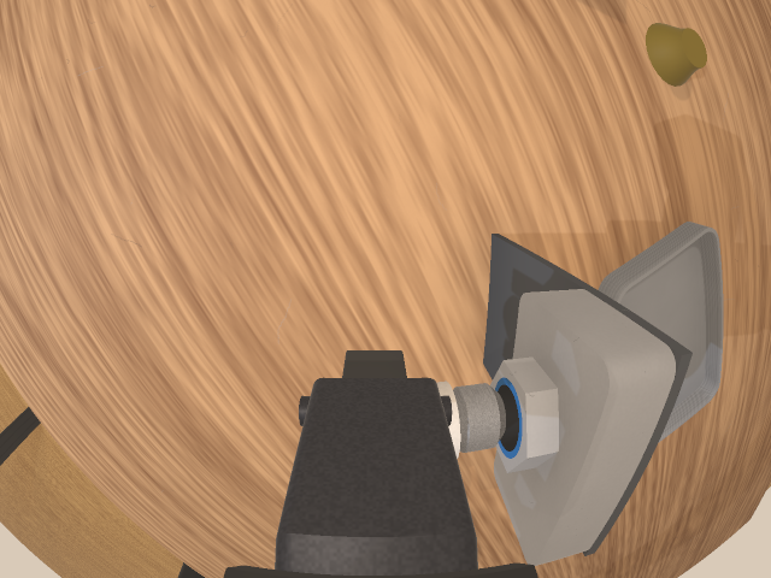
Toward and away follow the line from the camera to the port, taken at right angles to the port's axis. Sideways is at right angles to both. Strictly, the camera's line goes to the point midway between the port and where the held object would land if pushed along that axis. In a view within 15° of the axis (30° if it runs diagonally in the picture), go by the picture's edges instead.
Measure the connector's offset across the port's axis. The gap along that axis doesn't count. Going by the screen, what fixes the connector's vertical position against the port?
Bring it lower
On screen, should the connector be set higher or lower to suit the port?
lower
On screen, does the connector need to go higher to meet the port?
No
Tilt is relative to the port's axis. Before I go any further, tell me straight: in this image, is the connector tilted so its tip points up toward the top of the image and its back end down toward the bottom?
Yes
